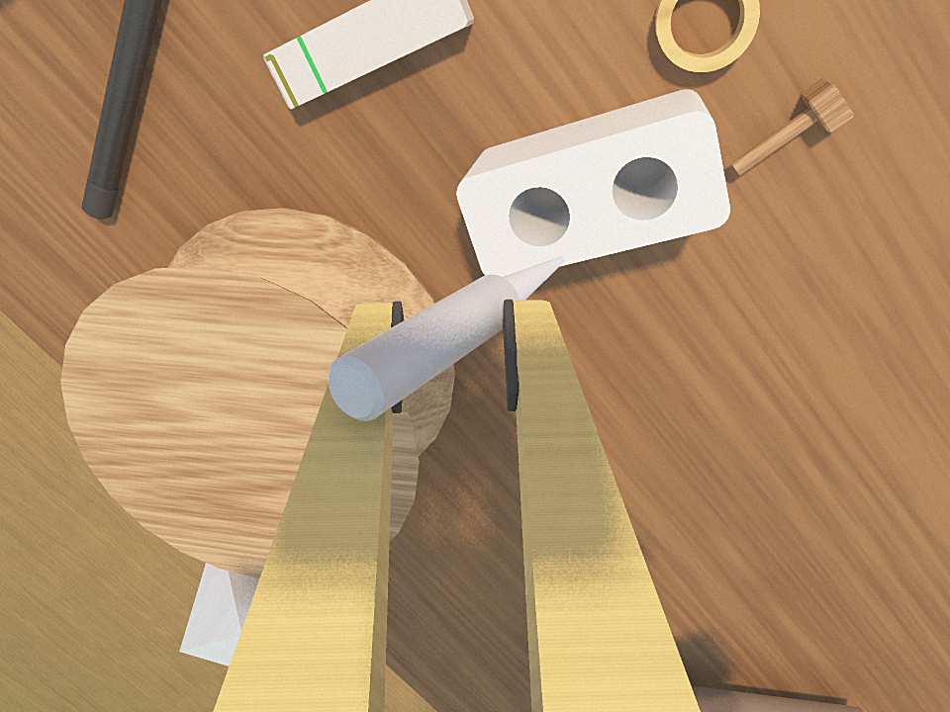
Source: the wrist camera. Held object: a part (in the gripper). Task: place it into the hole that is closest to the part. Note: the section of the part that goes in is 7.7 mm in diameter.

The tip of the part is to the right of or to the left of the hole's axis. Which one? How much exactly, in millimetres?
7.6 mm right

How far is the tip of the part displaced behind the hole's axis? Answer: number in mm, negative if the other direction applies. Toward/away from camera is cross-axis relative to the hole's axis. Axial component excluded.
1.4

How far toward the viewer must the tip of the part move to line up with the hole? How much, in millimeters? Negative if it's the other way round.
1.4

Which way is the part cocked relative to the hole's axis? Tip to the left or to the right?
right

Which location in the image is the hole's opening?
[539, 217]

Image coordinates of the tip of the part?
[561, 259]

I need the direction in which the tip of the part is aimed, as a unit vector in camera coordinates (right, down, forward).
[0.52, -0.37, 0.77]

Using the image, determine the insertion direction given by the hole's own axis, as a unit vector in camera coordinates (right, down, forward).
[0.18, -0.47, 0.87]

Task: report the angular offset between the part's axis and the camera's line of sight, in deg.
30

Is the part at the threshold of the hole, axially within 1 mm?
no

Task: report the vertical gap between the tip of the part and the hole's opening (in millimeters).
20.7

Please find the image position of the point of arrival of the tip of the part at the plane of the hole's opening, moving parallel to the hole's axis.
[567, 230]
